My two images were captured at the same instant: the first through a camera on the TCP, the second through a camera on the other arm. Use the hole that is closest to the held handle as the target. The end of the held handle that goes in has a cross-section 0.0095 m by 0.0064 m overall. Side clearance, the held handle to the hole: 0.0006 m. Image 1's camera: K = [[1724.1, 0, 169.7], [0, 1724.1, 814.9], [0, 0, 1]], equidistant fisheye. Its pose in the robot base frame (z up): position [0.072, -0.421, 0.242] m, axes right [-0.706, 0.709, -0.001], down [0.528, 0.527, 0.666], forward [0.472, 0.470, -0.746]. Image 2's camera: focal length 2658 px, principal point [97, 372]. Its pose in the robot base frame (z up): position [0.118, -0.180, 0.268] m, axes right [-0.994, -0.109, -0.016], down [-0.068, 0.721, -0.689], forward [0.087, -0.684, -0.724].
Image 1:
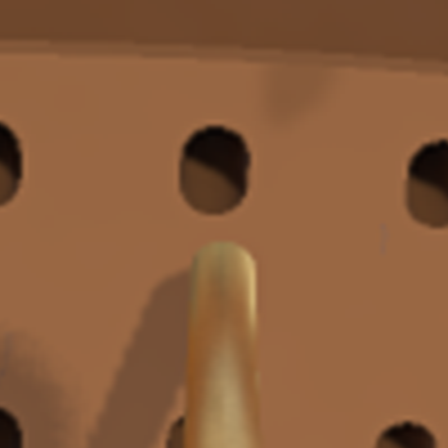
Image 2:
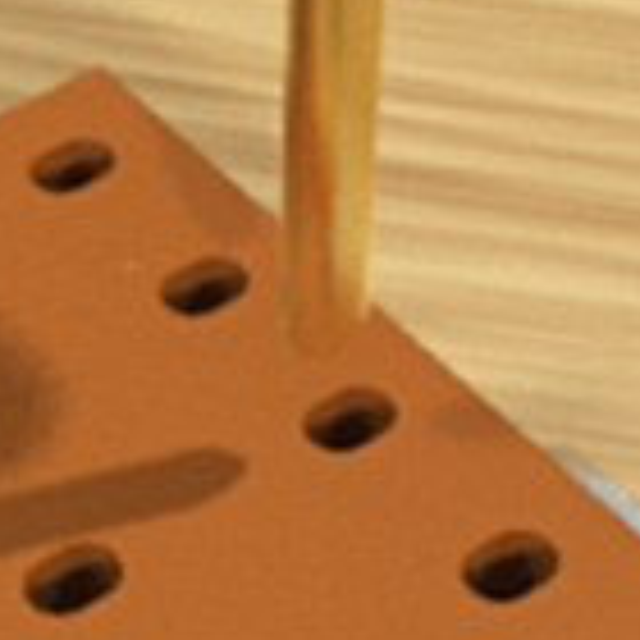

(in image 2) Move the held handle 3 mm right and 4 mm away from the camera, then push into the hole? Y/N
No. Roll the held handle 2.1° clockwise, as seen from its tail end. Then make that move, and slide it straight in.
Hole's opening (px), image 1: [214, 170]
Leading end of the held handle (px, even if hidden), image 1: [222, 268]
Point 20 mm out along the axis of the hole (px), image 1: [219, 239]
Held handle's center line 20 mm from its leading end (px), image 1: [222, 354]
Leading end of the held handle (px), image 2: [322, 341]
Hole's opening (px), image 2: [349, 419]
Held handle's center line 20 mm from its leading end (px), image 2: [328, 190]
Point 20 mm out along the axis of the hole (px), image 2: [360, 282]
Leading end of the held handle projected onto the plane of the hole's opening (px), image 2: [316, 445]
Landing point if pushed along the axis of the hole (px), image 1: [218, 213]
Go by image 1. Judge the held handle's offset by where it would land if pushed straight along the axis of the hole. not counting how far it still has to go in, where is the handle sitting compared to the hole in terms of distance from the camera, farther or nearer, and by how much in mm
farther, 5 mm
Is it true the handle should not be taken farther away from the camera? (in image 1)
Yes
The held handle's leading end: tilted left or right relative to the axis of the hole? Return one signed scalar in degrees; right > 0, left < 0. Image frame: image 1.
1.5
